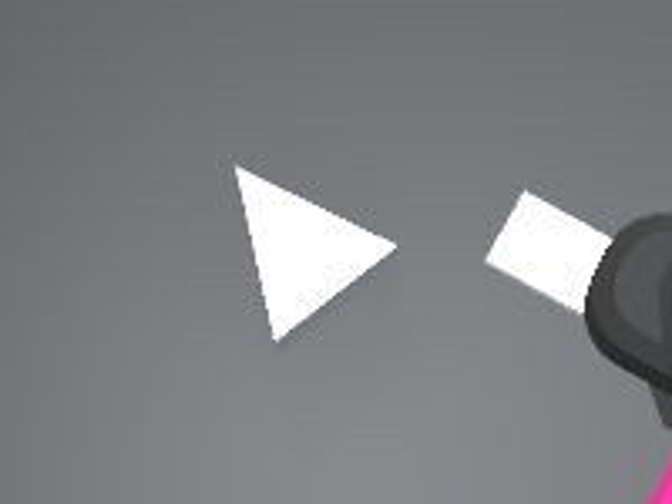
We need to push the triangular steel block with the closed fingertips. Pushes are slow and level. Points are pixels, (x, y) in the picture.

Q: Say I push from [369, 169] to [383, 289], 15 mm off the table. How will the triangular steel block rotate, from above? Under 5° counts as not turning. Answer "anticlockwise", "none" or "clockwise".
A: clockwise

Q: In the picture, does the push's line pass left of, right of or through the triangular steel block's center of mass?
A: Right of it

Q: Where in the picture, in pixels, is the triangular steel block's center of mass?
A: [304, 259]
